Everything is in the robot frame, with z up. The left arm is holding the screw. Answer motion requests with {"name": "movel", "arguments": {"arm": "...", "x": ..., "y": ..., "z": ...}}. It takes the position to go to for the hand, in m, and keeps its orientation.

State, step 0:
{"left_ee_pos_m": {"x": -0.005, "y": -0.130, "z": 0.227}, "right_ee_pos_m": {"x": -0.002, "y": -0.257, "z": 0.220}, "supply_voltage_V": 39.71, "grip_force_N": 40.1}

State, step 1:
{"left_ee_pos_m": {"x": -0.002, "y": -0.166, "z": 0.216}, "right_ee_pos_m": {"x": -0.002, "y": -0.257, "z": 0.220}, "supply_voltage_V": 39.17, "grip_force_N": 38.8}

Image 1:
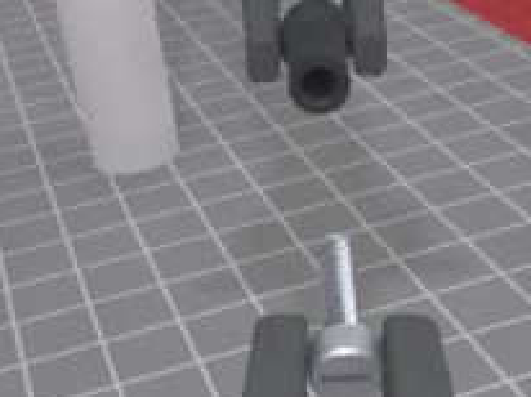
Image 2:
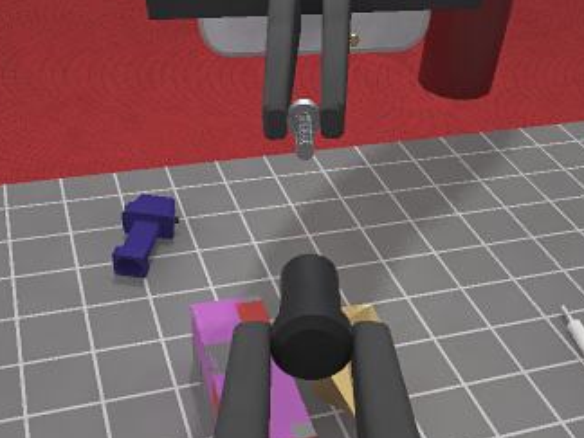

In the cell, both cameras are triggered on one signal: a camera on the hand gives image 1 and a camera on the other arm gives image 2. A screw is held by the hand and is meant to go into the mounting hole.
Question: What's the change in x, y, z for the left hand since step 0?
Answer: {"x": 0.003, "y": -0.036, "z": -0.011}

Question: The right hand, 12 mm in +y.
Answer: {"name": "movel", "arguments": {"arm": "right", "x": -0.002, "y": -0.245, "z": 0.220}}
